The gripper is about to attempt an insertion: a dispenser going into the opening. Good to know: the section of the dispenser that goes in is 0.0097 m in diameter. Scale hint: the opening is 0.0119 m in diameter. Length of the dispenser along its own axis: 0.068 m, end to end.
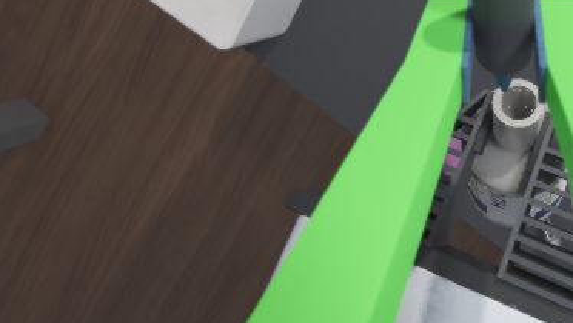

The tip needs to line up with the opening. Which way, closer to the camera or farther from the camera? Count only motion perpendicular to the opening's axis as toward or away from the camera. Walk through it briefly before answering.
Tip at [504, 89], opening at [518, 102]
Gap along the axis ≈ 27.2 mm
Pushed straight in, it lands at [504, 131]
Its miss has a component of 29.6 px closer to the camera
Scale that way ≈ 3.02 px/mm
Offset = 29.6 / 3.02 = 9.8 mm
=> Farther
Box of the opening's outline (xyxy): [499, 85, 537, 120]
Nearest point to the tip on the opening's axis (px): [519, 58]
